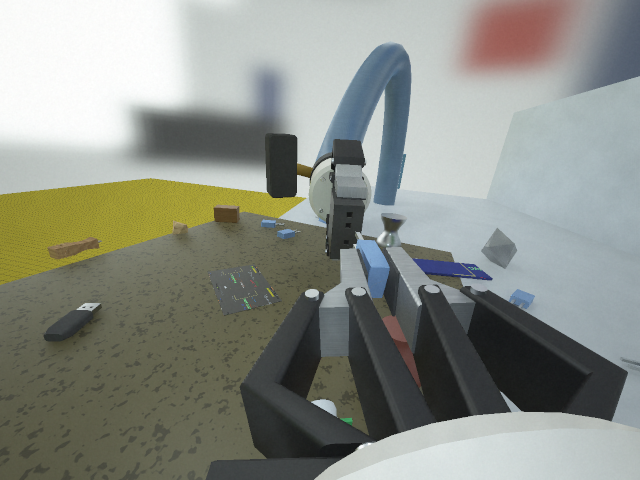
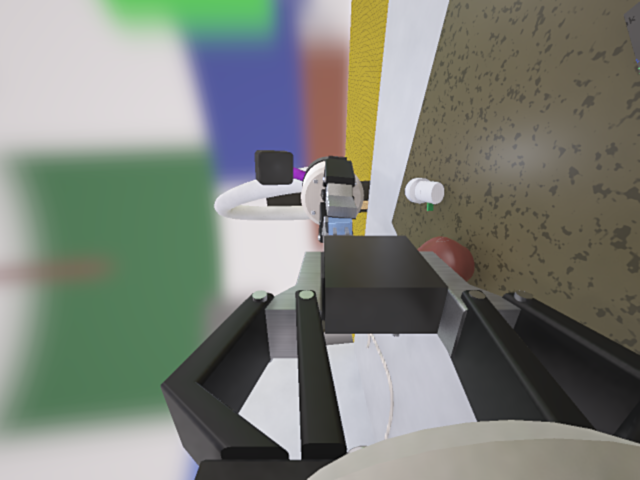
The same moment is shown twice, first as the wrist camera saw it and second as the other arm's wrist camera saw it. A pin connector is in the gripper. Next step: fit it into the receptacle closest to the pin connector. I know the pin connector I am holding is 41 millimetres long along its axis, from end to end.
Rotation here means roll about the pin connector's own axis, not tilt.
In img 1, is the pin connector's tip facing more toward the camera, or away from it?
away
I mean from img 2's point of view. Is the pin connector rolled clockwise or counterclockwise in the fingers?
counterclockwise
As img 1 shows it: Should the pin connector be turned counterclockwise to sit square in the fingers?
yes
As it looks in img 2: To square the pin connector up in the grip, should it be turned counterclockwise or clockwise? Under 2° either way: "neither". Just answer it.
clockwise
